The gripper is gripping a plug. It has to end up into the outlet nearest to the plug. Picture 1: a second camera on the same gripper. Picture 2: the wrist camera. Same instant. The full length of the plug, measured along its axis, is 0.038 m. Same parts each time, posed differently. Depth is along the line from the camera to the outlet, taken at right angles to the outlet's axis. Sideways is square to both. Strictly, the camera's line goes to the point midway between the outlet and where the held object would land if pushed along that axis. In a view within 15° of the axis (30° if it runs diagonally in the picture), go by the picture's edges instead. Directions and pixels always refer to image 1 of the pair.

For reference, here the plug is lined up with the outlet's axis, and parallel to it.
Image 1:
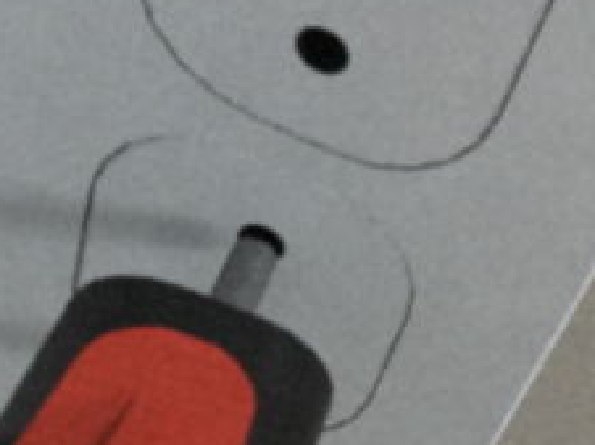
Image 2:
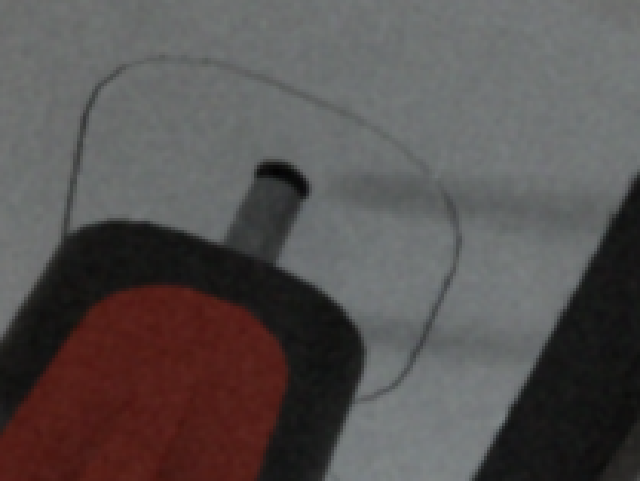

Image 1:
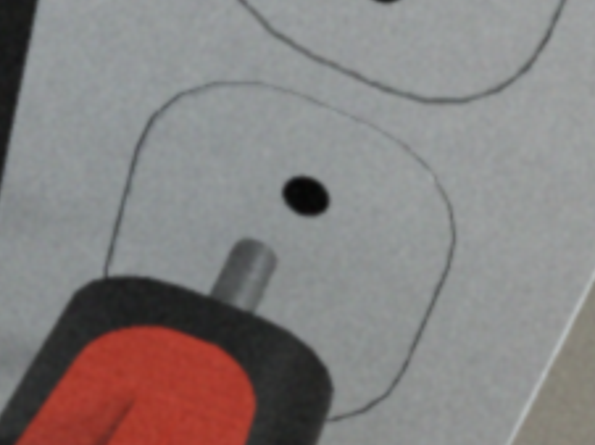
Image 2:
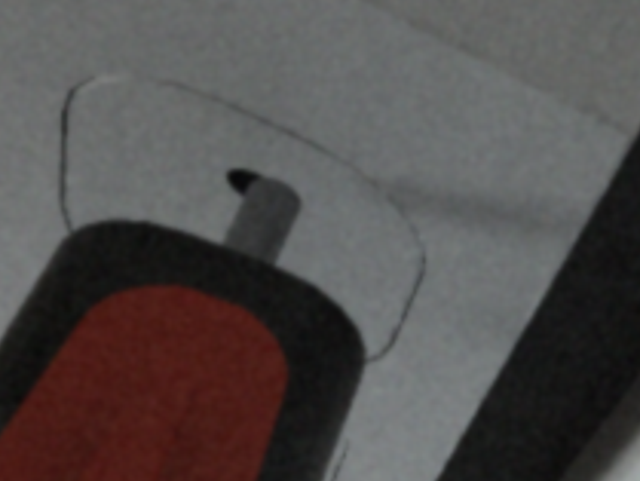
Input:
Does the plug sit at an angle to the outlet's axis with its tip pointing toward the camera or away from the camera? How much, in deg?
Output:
toward, 13°

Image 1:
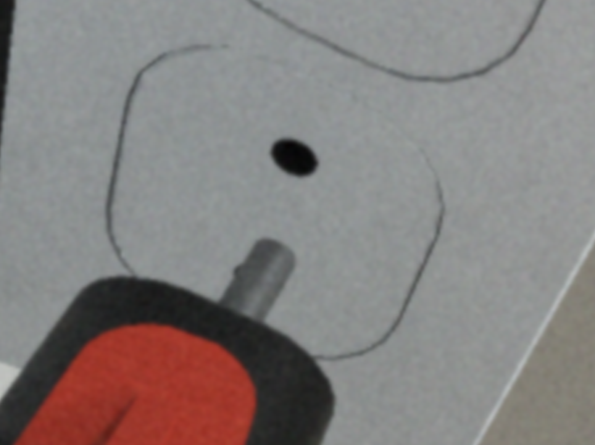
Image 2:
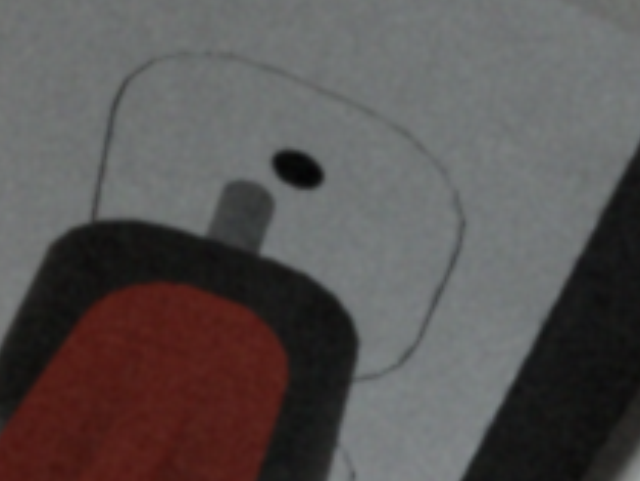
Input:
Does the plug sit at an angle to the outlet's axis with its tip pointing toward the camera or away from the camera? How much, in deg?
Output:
toward, 4°

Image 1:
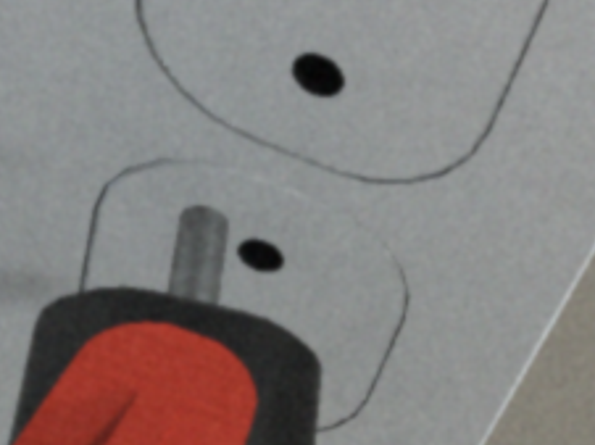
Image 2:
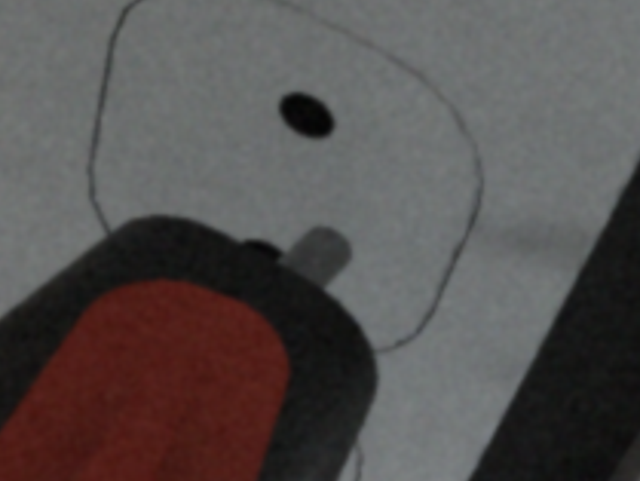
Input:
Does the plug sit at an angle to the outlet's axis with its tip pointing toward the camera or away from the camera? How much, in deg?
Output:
toward, 7°
